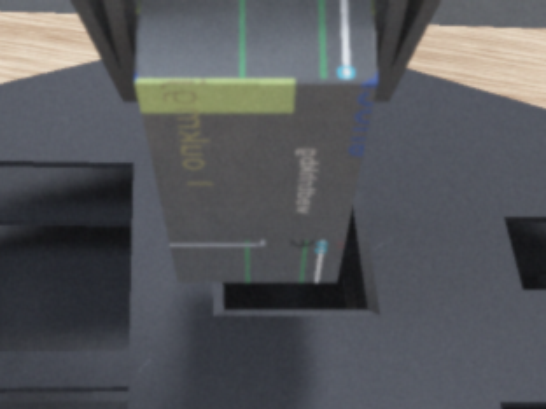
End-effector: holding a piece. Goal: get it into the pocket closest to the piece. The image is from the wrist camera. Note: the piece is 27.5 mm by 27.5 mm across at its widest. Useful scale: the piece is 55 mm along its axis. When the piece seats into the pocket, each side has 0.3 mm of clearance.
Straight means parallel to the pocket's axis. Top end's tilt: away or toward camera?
toward

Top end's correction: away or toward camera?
away

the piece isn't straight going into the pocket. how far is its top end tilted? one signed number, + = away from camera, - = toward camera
-15°

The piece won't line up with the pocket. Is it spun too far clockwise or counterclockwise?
It's spun 2° too far clockwise.

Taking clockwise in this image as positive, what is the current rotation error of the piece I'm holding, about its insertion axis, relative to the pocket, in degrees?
+2°

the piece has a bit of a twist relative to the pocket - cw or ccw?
cw

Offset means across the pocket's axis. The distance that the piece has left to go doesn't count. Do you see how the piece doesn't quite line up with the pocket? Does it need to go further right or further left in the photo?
It needs to go further right.

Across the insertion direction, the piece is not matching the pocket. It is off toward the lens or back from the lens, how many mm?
Toward the lens, 8.2 mm.

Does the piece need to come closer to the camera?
No.

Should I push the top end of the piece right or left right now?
Right

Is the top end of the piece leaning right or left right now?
Left
